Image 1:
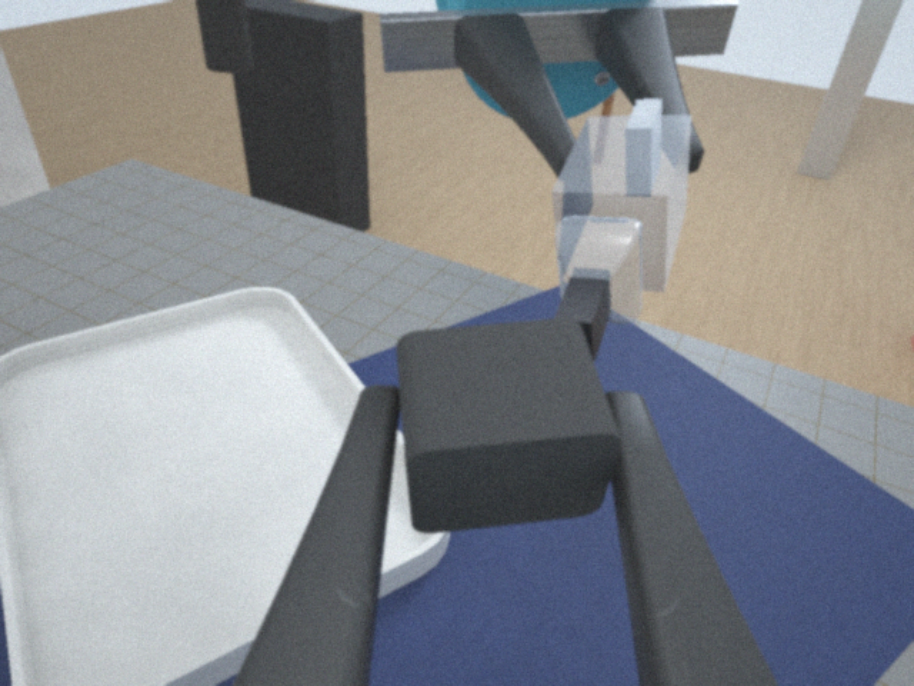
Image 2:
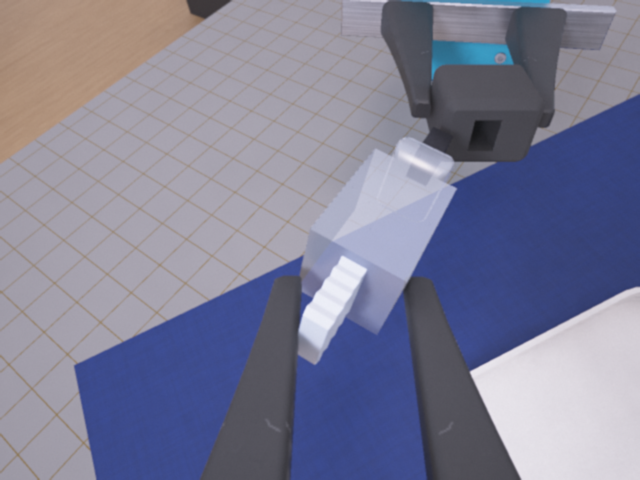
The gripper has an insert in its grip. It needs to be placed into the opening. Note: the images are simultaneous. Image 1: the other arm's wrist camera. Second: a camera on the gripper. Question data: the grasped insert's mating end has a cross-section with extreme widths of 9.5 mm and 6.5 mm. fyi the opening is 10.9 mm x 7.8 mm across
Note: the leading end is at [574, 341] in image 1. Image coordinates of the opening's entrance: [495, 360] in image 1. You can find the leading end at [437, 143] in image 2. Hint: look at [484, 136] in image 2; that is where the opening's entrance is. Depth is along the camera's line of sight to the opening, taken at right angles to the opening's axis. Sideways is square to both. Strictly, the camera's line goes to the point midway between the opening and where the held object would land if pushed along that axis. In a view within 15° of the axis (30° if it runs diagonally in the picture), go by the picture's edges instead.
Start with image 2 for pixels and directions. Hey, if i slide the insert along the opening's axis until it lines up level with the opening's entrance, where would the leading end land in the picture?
[436, 137]

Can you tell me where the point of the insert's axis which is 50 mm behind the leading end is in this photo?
[366, 253]

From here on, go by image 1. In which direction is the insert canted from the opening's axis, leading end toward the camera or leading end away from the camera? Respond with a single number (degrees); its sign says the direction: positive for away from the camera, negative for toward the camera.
-8

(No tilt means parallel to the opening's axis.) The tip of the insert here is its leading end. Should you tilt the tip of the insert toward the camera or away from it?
away

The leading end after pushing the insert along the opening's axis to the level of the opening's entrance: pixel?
[579, 354]

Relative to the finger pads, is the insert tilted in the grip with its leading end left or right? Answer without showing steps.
left

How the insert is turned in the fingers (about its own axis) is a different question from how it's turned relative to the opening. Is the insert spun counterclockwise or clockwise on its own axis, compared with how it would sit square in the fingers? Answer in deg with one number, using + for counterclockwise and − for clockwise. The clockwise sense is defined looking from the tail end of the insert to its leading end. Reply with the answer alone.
-11

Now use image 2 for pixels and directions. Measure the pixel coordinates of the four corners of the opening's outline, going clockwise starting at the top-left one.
[475, 120], [502, 120], [492, 151], [467, 151]

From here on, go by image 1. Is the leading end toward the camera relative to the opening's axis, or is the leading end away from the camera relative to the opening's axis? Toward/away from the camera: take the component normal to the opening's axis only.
away

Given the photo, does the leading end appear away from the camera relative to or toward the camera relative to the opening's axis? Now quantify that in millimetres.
away, 4.0 mm

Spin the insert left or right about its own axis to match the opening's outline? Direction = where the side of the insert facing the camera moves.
right

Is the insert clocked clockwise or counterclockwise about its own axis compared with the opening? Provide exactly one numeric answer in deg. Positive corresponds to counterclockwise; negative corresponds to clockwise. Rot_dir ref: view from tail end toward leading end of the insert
-11

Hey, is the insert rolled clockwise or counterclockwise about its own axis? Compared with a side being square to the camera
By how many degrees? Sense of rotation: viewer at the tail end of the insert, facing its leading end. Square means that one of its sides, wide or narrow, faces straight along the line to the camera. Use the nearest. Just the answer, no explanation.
clockwise, 18 deg

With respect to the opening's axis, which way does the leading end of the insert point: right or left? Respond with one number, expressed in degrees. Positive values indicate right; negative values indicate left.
-27

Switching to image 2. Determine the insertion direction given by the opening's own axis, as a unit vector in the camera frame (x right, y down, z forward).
[0.02, -0.72, 0.69]

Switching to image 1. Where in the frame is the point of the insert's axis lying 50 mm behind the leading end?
[629, 188]

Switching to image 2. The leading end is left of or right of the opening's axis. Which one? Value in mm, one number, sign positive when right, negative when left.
-13.0
